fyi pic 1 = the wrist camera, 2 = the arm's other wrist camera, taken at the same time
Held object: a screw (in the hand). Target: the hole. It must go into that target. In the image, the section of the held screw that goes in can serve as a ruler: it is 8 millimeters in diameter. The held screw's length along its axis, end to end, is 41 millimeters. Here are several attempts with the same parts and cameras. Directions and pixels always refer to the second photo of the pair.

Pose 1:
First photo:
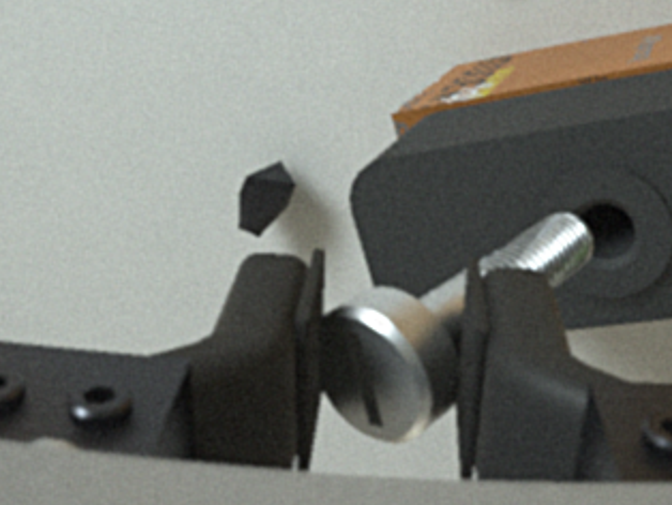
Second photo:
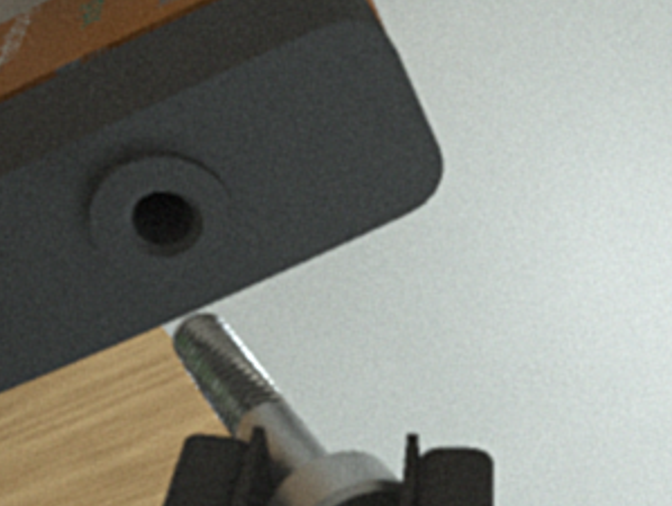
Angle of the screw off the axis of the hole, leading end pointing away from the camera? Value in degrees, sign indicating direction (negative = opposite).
+4.0
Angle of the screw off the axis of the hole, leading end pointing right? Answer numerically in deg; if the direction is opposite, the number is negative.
-18.1

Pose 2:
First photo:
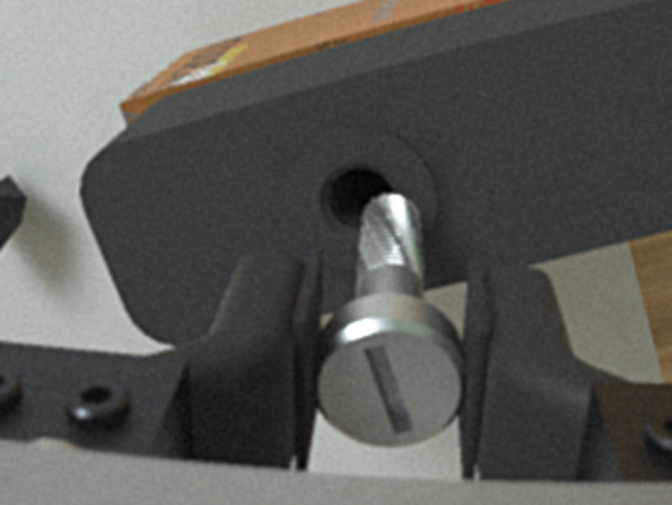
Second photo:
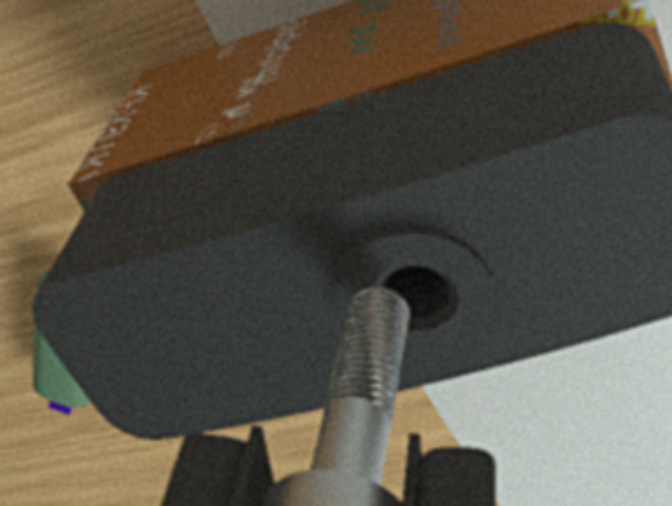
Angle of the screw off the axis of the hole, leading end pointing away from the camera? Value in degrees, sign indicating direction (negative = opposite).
+1.1
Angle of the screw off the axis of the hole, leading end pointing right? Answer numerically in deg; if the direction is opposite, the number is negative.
+3.1

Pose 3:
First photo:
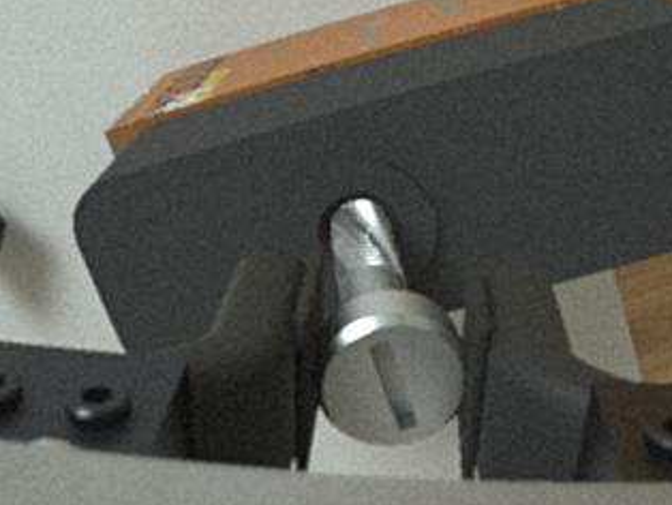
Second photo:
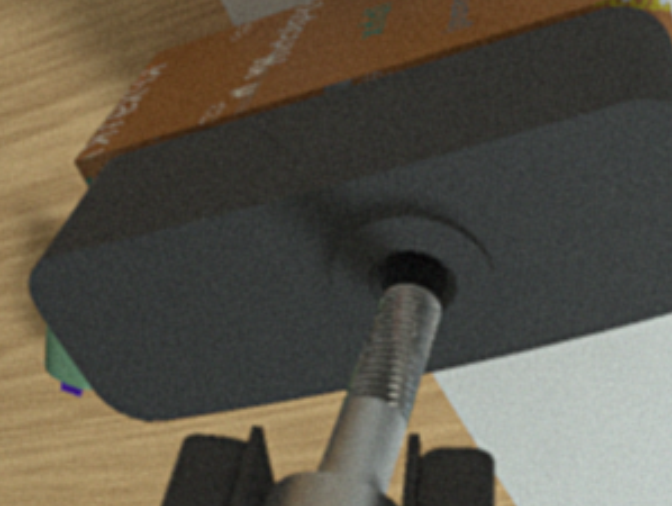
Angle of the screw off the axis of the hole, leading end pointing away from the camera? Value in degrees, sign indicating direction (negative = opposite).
-1.5
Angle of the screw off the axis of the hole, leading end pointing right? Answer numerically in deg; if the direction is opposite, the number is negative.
+6.4
